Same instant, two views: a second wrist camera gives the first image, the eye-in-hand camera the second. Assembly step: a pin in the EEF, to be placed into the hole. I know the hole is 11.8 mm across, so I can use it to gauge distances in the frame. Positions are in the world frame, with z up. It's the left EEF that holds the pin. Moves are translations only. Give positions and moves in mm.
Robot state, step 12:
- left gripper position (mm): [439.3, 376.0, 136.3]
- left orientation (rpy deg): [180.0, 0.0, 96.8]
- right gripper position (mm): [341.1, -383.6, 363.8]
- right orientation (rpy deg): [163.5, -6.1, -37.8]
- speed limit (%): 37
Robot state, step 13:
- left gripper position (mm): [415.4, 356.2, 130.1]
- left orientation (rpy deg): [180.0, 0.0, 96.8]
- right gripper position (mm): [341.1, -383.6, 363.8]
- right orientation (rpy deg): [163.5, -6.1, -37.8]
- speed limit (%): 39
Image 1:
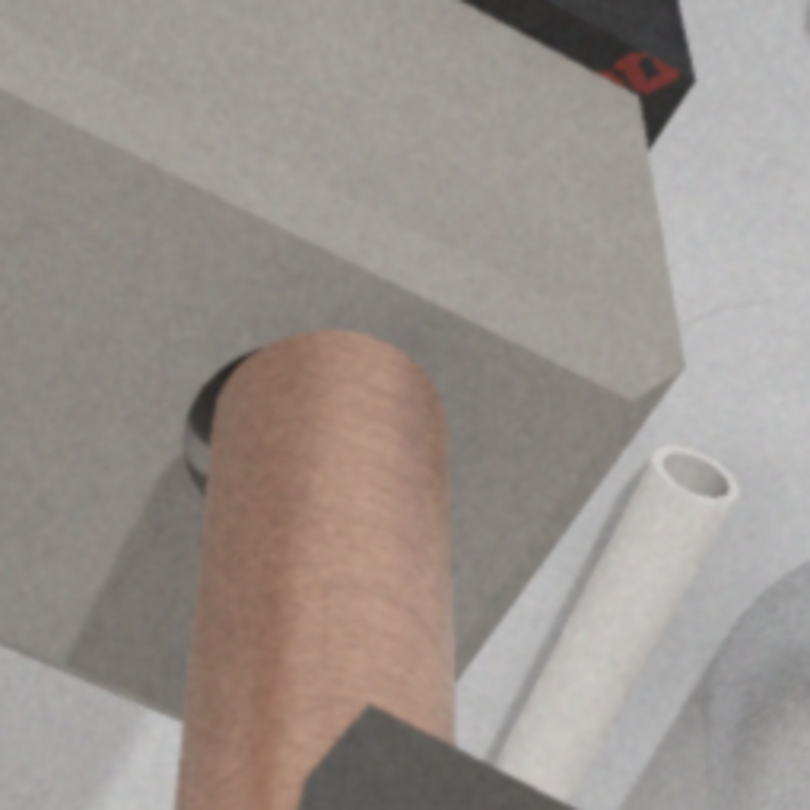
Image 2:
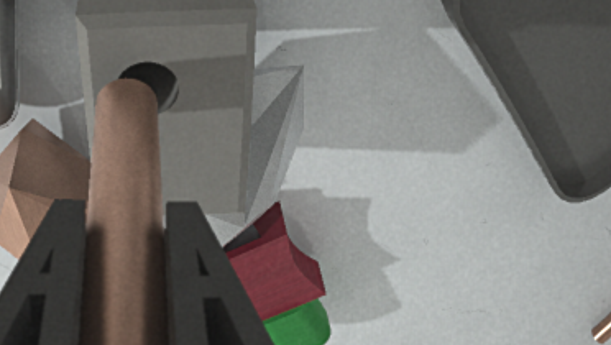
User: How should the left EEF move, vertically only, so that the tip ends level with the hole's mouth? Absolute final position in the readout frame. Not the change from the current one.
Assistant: [415.4, 356.2, 125.7]

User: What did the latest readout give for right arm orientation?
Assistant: [163.5, -6.1, -37.8]
